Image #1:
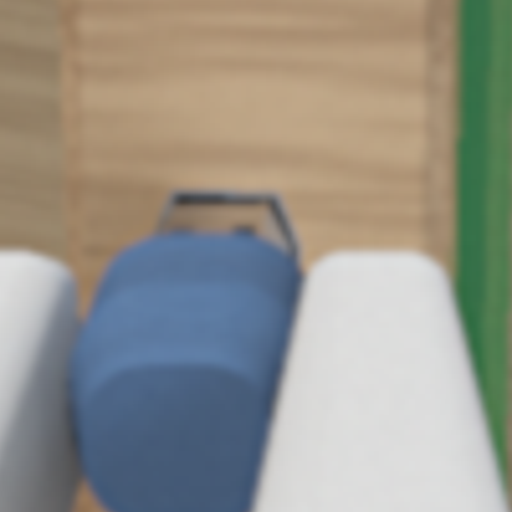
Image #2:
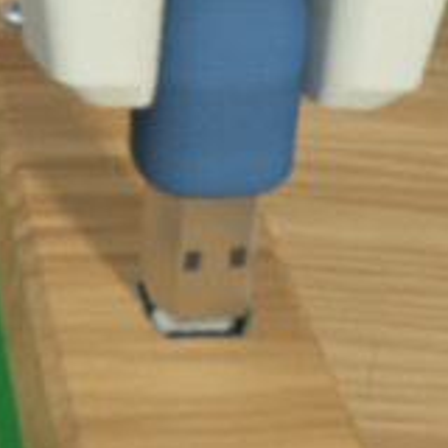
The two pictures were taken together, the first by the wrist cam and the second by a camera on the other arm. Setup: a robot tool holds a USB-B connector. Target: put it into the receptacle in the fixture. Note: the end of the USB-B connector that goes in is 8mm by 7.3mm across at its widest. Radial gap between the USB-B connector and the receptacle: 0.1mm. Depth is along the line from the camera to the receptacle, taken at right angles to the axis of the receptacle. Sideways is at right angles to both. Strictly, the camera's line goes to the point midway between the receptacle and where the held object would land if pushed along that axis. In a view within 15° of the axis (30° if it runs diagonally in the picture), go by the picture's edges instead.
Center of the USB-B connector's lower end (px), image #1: (223, 263)
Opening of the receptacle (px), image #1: (226, 257)
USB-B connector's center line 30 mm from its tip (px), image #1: (179, 444)
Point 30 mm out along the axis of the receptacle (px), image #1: (152, 434)
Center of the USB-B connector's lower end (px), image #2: (198, 294)
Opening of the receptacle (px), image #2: (196, 309)
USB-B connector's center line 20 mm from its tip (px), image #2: (217, 67)
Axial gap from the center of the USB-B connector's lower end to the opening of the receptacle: 1.4 mm
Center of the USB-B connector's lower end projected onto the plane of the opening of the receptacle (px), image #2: (196, 309)
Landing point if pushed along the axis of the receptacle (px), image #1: (226, 256)
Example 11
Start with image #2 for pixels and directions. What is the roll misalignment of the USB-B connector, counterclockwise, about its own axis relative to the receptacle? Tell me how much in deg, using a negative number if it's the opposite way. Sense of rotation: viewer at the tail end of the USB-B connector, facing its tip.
2.5
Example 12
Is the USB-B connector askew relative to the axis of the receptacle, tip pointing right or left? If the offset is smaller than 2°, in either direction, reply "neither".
Right
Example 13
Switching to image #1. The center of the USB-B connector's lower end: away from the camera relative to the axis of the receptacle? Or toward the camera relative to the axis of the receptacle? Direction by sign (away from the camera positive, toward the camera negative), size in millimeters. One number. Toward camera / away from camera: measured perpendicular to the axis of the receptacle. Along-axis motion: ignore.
0.0
